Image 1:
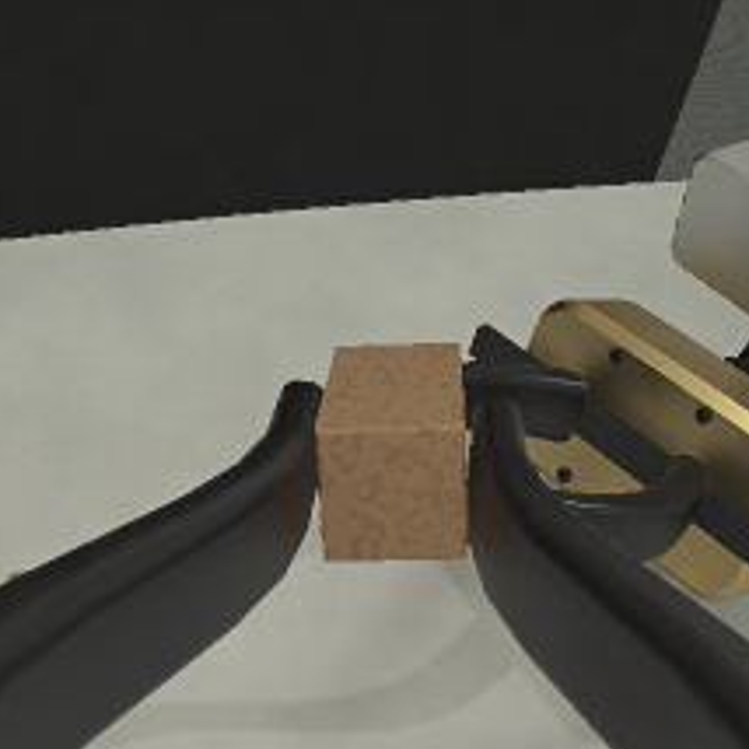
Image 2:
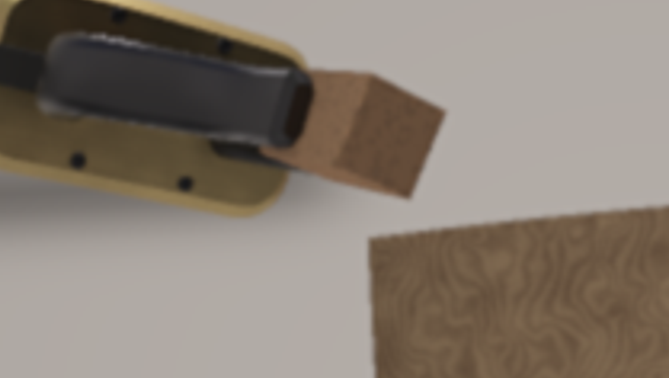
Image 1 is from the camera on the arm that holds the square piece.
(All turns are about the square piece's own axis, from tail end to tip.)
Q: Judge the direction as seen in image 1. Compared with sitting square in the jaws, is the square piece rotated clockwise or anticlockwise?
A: anticlockwise
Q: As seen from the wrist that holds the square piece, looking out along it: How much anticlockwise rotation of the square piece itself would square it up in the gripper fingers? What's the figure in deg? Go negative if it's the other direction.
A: -7
